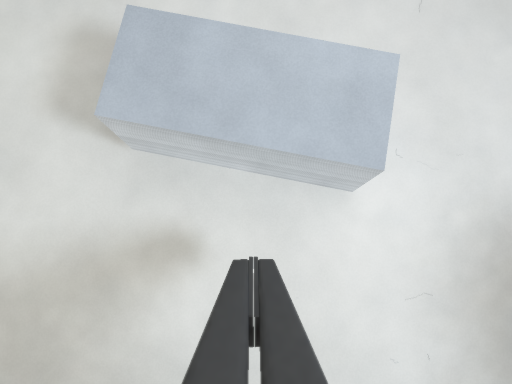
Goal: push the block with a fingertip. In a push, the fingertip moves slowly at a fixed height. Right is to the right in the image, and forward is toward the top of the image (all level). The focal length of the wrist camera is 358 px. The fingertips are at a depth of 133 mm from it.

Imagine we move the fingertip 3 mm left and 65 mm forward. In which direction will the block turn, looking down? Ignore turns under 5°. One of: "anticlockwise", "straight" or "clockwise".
straight

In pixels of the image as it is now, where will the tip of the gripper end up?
(247, 107)

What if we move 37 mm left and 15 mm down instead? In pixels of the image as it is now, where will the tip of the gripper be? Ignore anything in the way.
(164, 269)

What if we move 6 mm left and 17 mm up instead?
(236, 272)

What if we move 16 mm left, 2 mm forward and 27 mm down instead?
(217, 263)

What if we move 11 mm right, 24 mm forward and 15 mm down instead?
(278, 211)
